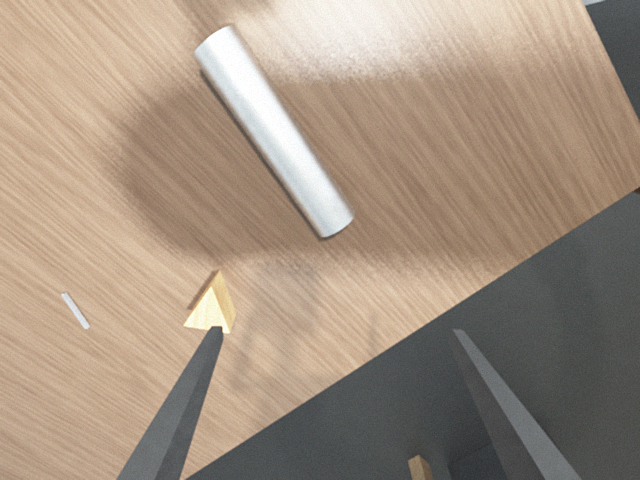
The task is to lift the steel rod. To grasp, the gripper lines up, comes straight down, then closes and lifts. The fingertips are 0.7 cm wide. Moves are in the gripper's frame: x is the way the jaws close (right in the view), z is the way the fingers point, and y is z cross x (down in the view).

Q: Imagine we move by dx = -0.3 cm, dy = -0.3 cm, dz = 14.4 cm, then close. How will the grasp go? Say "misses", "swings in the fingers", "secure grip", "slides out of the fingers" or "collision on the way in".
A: slides out of the fingers

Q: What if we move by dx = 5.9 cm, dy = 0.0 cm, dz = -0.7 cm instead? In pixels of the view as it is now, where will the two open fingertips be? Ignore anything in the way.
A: (379, 346) and (614, 350)

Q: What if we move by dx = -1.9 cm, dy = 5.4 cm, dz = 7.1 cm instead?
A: (225, 328) and (366, 330)

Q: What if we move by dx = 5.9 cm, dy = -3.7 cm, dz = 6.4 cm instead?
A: (362, 193) and (534, 198)

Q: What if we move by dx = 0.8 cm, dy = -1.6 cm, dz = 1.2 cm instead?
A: (247, 279) and (466, 283)
